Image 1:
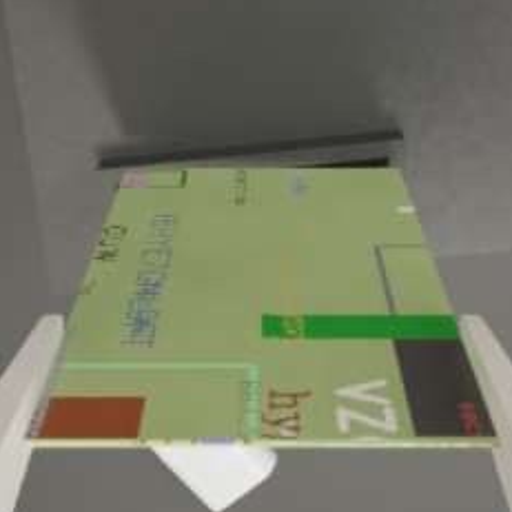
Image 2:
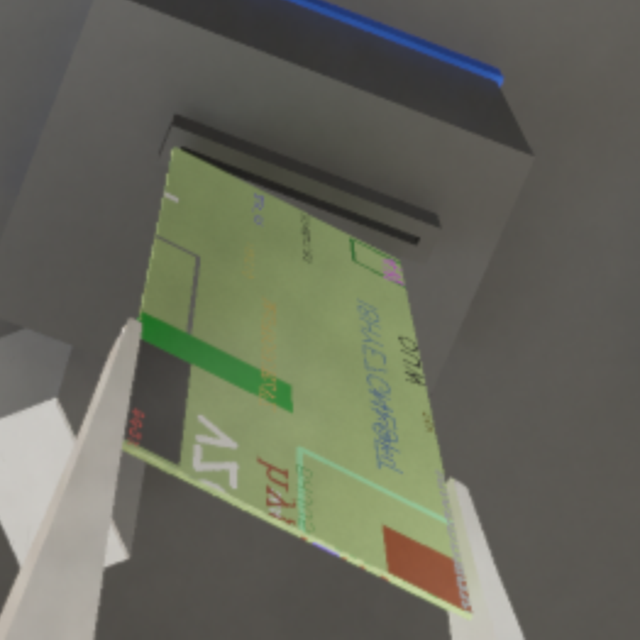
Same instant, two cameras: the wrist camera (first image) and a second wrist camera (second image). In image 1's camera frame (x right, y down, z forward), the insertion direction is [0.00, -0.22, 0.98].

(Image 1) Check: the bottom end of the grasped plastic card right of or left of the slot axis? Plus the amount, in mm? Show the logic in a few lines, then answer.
Tip at (262, 170), slot at (252, 175)
Gap along the axis ≈ 2.3 mm
Pushed straight in, it lands at (262, 166)
Its miss has a component of 10.2 px right
Scale that way ≈ 4.98 px/mm
Offset = 10.2 / 4.98 = 2.0 mm
Answer: Right, 2.0 mm

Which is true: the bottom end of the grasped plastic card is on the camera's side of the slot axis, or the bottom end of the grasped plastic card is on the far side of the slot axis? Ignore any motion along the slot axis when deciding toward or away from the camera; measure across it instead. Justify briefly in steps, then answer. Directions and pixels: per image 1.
Image 1: tip at (262, 170), slot at (252, 175)
Image 2: tip at (286, 205), slot at (299, 196)
Let g be the gap along the axis, d the offset away from image 1's camera, and s the offset to the right in image 1
s ≈ 2.1 mm
In image 1 it looks -1.1 mm out along the axis: 0.36 g + 0.93 d - 0.01 s = -1.1
In image 2 it looks 1.7 mm out along the axis: 0.46 g - 0.76 d - 0.45 s = 1.7
Solving: g = 2.3 mm, d = -2.1 mm
Answer: Camera's side

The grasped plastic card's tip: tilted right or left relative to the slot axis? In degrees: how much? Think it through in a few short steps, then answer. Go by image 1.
Tip at (262, 170)
50 mm back along its center line: (262, 291)
If it were straight, that would be at (263, 291)
The difference has a component of 1.1 px left
At about 6.72 px/mm, that's 1.1 / 6.72 = 0.2 mm
Its rear end leans asin(0.2 / 50) = 0° that way
Answer: 0°

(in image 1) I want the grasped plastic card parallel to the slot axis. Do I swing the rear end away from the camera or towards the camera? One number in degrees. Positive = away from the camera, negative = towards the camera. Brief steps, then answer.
Tip at (262, 170)
50 mm back along its center line: (262, 291)
If it were straight, that would be at (263, 291)
The difference has a component of 0.2 px away from the camera
At about 6.16 px/mm, that's 0.2 / 6.16 = 0.0 mm
Its rear end leans asin(0.0 / 50) = 0° that way
Answer: 0

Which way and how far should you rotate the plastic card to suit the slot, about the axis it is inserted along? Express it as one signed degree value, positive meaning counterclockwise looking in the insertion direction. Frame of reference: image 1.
+6°
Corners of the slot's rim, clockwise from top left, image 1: (117, 184), (387, 157), (387, 167), (118, 194)
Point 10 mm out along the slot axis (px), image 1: (251, 195)
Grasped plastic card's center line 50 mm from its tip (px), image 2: (290, 357)
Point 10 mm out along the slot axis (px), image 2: (300, 220)
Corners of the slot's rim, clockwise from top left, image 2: (182, 146), (419, 237), (415, 245), (179, 155)
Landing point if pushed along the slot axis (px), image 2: (286, 199)
